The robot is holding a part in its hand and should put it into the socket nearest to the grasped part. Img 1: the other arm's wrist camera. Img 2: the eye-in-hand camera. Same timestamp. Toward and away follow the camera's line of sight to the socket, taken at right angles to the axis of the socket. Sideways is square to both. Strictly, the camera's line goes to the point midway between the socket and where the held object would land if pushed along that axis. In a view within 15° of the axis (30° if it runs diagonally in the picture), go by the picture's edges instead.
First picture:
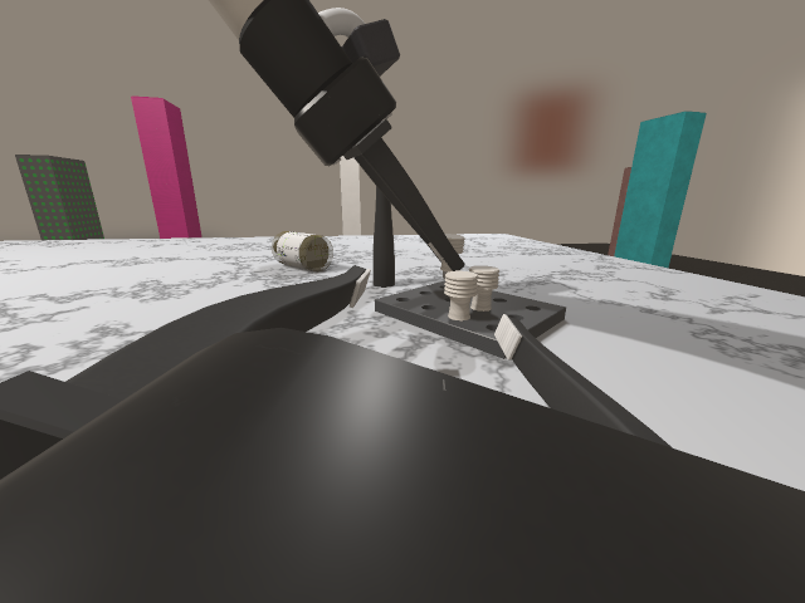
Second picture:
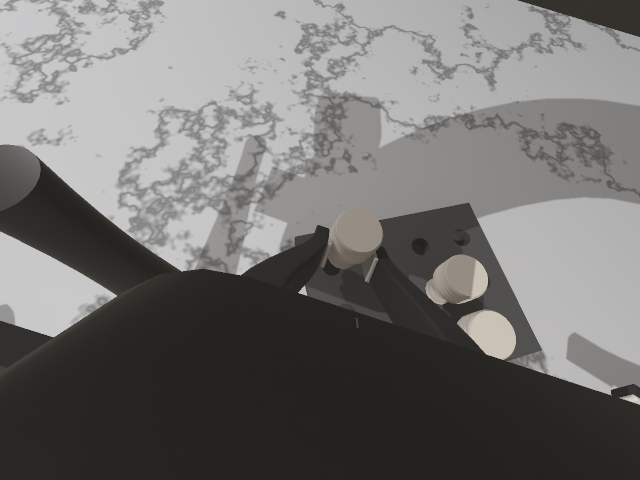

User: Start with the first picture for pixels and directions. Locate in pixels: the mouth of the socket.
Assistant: (445, 287)
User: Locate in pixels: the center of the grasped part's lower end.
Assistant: (447, 279)
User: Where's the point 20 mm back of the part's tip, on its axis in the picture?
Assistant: (450, 256)
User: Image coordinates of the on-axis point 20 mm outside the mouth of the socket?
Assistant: (446, 264)
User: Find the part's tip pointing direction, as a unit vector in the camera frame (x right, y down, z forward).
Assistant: [-0.06, 0.93, 0.37]
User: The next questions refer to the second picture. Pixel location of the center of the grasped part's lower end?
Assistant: (337, 260)
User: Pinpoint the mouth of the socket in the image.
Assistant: (331, 265)
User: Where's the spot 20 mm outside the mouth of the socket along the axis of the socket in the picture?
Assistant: (337, 252)
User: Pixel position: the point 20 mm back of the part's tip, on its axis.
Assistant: (348, 246)
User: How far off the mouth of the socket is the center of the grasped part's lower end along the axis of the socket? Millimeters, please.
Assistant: 8 mm
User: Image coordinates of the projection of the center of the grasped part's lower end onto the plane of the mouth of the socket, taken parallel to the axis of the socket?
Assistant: (335, 265)
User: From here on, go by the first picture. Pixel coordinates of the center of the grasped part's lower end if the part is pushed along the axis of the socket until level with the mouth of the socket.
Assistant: (447, 287)
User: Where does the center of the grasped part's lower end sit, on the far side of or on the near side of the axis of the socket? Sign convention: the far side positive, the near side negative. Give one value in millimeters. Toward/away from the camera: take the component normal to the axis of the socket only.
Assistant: -1
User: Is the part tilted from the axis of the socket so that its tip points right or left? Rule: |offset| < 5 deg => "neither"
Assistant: neither
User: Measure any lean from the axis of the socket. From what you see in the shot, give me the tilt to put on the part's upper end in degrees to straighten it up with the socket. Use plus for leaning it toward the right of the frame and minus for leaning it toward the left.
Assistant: -3°
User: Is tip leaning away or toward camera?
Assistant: away
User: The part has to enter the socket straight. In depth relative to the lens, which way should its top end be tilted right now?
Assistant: Away from the lens
